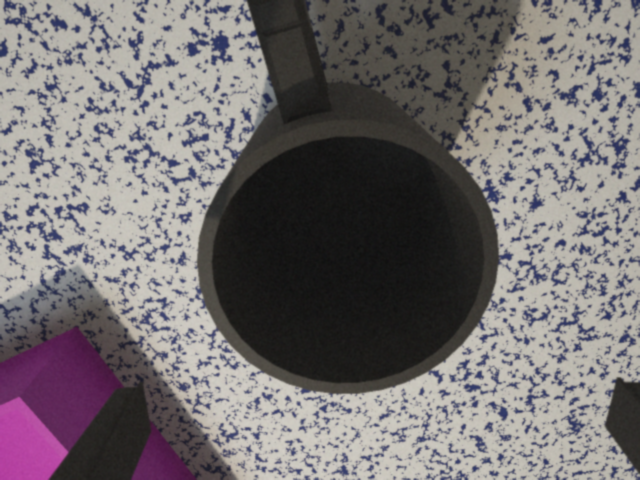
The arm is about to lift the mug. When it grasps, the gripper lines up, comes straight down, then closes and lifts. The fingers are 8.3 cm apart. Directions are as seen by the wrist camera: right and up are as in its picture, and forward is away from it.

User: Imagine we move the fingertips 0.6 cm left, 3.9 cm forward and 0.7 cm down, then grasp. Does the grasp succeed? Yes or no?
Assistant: No

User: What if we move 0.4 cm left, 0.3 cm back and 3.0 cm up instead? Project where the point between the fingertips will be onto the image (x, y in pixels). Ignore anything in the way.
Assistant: [358, 234]

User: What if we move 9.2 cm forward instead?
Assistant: [349, 322]

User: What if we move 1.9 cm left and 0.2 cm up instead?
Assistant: [270, 394]

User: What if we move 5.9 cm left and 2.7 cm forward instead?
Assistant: [112, 367]

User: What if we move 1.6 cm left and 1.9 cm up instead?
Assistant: [292, 301]

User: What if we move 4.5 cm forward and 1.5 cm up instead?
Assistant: [359, 292]

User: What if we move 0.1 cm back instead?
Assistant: [379, 406]
